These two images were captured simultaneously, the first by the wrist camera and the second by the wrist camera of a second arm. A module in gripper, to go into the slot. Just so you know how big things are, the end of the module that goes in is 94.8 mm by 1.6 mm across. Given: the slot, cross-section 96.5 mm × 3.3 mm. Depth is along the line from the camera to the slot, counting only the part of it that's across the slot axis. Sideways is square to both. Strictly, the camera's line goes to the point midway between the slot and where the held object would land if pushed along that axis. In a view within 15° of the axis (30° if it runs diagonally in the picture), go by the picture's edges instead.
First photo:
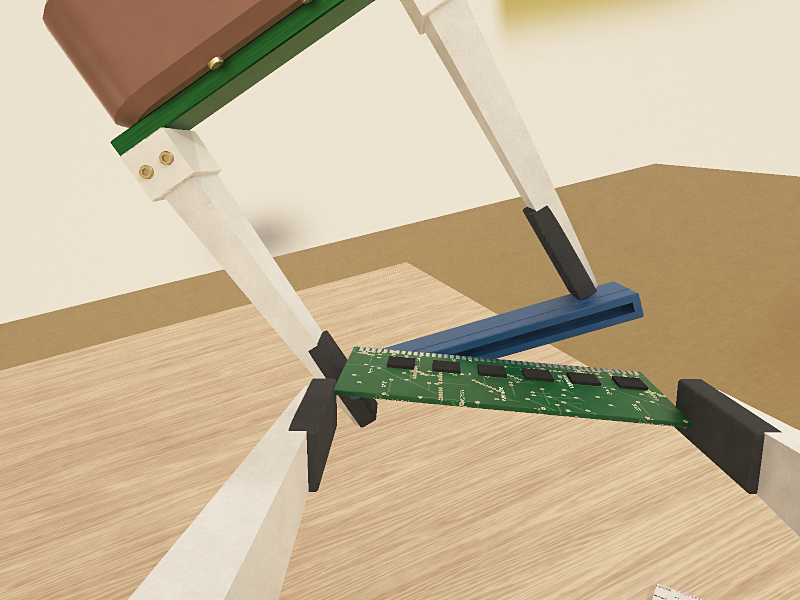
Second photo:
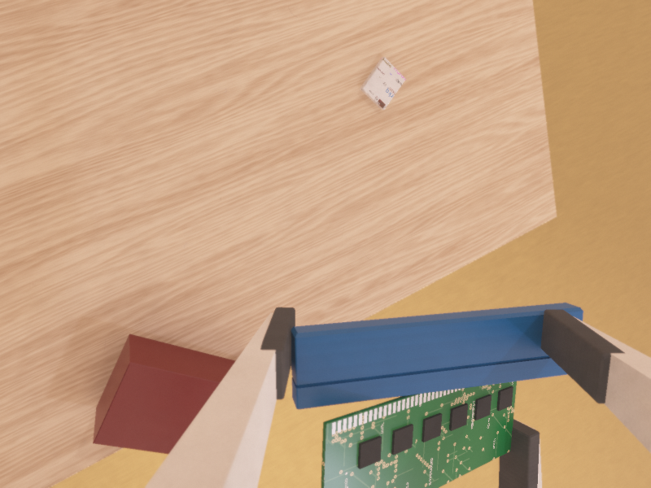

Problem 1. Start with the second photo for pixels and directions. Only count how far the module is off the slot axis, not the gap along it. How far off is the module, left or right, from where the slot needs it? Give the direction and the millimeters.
2.0 mm left
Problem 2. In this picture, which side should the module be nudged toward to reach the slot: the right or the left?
It should be nudged toward the right.
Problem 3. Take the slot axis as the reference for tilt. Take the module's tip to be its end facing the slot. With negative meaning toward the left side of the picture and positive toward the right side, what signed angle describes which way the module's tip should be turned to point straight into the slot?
-2.5°
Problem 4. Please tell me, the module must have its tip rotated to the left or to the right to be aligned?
To the left.
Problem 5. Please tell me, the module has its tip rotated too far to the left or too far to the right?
Too far to the right.
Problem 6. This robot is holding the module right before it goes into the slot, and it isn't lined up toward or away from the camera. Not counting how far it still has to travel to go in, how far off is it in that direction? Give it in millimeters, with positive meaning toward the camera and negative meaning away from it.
-3.5 mm
